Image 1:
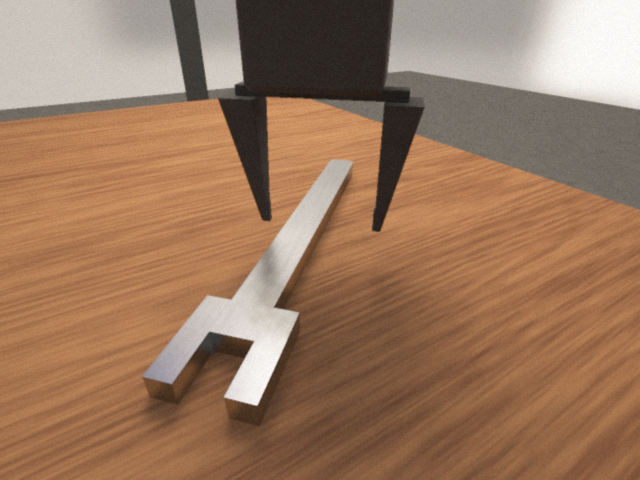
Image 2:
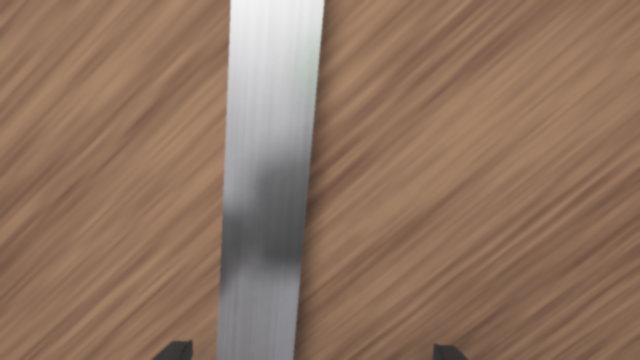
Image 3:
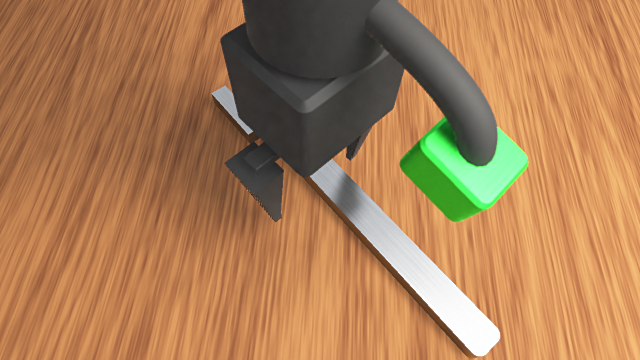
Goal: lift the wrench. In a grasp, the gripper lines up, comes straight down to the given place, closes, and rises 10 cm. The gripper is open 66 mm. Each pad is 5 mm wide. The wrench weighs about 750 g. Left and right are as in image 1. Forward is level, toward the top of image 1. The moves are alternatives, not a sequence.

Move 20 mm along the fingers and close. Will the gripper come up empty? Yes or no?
No

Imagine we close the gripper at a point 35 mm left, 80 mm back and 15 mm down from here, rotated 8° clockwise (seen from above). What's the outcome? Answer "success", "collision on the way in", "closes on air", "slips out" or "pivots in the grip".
pivots in the grip

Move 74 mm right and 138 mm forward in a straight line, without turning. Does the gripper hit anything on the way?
No.
